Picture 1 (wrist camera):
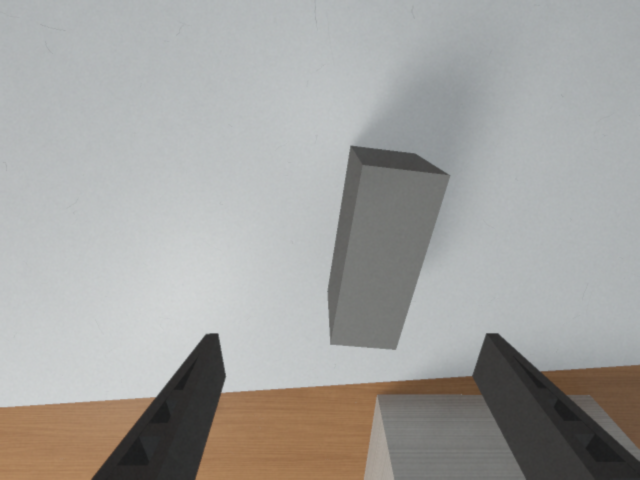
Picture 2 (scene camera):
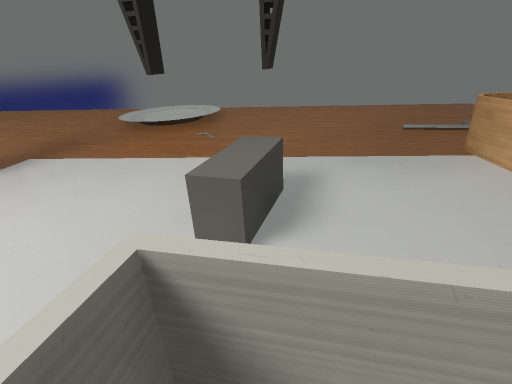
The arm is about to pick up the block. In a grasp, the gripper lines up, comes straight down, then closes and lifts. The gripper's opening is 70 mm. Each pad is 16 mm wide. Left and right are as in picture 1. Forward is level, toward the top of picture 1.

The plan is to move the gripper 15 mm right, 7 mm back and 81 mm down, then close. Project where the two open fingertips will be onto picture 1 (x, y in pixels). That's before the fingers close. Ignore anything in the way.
(295, 243) and (429, 243)

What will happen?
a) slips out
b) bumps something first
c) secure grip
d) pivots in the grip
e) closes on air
c
